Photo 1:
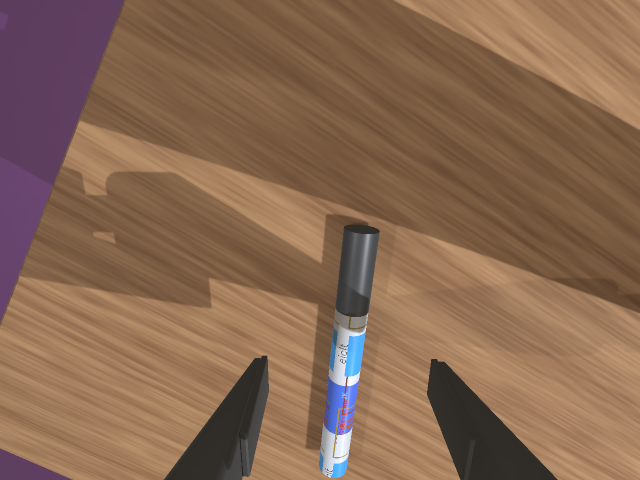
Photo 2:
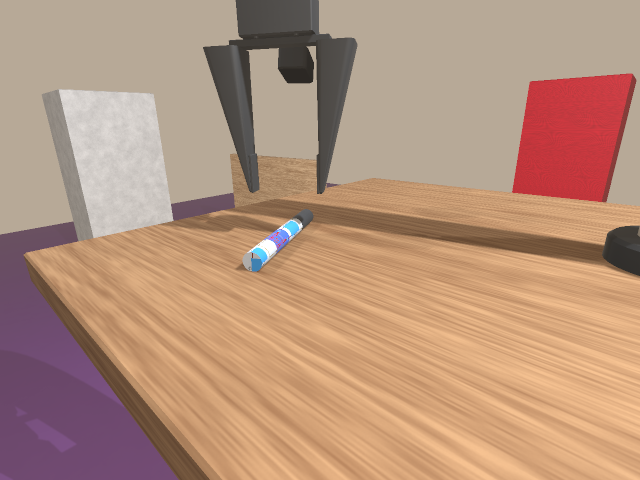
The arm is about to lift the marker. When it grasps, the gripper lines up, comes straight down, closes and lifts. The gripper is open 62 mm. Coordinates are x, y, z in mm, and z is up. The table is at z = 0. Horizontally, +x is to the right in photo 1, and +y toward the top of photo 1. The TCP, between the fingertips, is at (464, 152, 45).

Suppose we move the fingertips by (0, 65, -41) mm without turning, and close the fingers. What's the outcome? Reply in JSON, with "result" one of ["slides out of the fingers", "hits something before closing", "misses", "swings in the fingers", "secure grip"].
{"result": "misses"}
